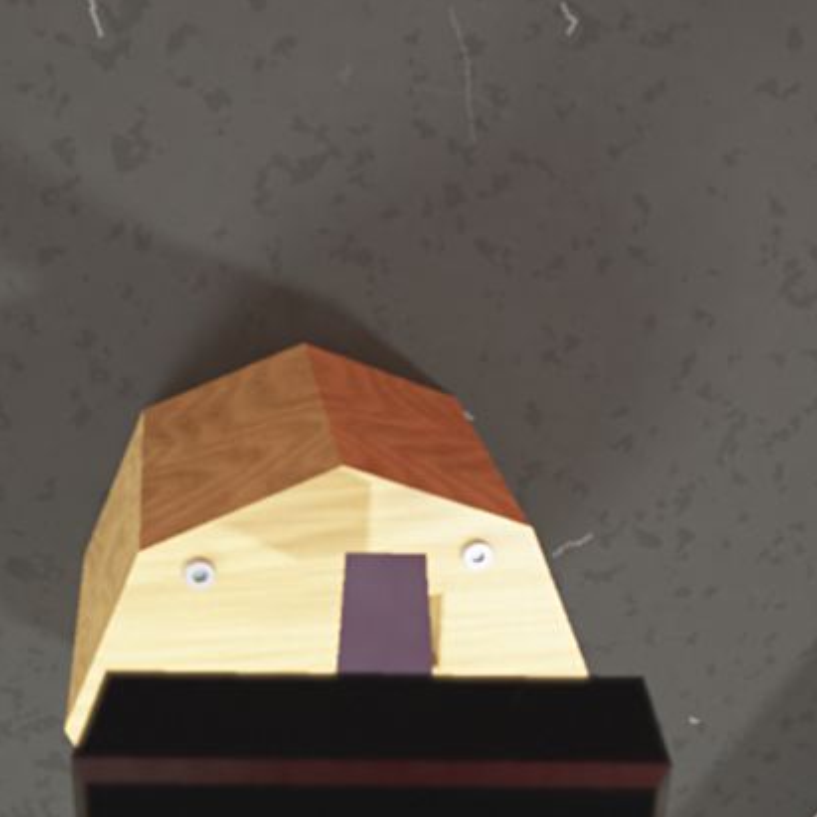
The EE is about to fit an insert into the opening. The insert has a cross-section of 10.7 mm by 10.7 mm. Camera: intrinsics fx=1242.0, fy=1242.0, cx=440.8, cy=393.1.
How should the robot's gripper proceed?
Tilt the insert's back end 9° right and 4° farther from the camera, pivoting on its tip. Move the insert 15 mm farther from the camera. Then guide it straight in.
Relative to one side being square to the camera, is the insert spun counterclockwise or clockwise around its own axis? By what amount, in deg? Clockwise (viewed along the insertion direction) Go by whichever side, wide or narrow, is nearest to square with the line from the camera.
clockwise, 1°
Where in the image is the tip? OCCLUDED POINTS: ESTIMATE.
[385, 586]
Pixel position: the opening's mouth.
[400, 634]
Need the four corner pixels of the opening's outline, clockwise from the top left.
[359, 601], [443, 594], [440, 666], [357, 674]
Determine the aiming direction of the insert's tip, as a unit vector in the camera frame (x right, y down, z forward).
[-0.03, -0.35, 0.93]
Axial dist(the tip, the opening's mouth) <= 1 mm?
no
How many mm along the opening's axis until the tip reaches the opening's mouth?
11 mm
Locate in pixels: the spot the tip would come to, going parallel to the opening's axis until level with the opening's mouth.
[372, 547]
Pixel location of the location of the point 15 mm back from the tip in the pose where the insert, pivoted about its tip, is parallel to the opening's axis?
[405, 650]
